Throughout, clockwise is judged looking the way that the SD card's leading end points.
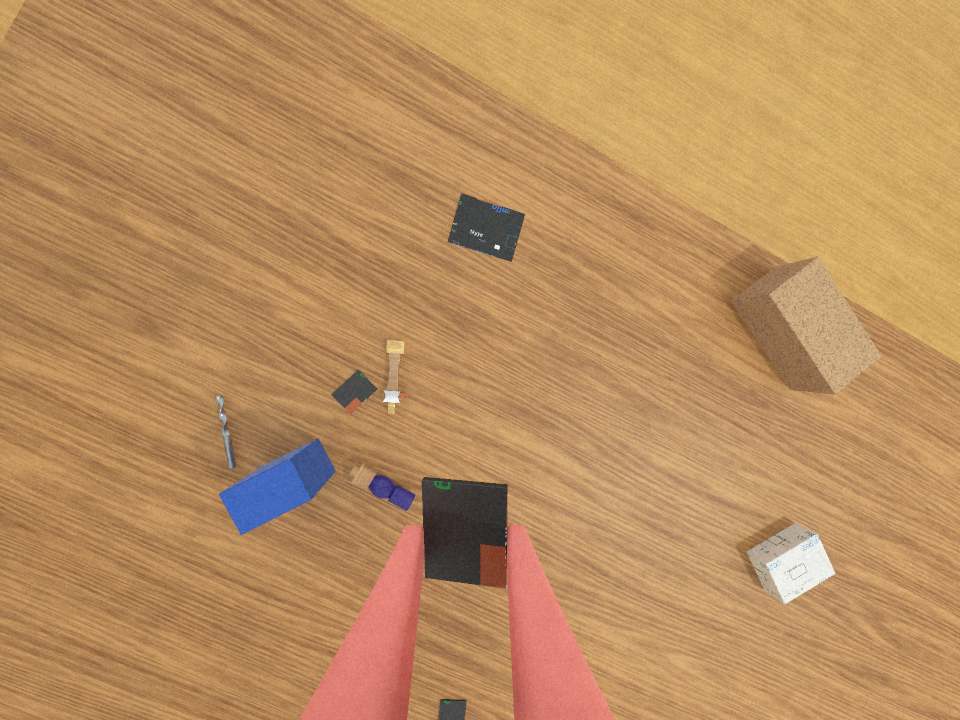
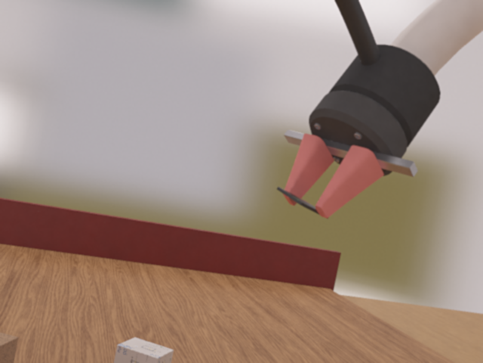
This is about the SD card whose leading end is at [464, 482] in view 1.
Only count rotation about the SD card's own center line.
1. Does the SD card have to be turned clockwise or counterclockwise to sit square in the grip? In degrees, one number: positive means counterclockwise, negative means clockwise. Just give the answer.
-10

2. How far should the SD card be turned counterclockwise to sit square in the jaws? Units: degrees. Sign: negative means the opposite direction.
-10
